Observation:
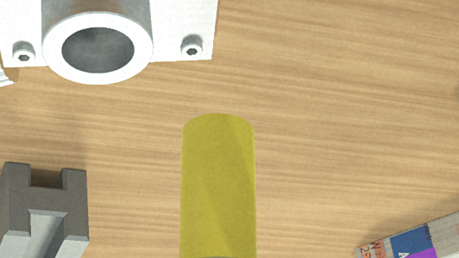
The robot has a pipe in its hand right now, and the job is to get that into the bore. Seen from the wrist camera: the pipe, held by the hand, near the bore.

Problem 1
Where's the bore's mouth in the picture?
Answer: [98, 51]
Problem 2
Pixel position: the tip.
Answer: [218, 133]
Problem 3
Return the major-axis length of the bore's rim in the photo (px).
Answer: 74 px
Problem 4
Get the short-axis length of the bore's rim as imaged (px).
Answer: 47 px
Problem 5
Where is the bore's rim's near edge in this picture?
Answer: [93, 26]
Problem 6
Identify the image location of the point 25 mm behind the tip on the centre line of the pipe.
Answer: [218, 241]
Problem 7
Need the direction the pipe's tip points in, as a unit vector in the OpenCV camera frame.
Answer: [0.00, -0.88, 0.47]
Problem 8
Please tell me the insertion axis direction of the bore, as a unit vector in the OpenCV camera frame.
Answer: [-0.11, -0.87, 0.48]
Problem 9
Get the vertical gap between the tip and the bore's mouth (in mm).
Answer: 23 mm
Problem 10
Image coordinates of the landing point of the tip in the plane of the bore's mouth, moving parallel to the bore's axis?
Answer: [206, 45]
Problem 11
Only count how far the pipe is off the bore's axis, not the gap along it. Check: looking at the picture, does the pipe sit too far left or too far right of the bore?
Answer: Too far right
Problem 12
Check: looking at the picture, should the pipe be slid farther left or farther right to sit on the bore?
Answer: Farther left
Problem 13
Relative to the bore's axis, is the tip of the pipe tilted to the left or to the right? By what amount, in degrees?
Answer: Right, 6 degrees
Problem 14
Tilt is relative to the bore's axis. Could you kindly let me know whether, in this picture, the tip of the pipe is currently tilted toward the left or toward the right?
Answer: The tip is tilted toward the right.
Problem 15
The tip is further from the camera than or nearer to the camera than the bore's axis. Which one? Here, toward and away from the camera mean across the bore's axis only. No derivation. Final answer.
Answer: Further
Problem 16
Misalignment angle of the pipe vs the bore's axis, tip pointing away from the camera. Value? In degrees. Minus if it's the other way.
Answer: -1
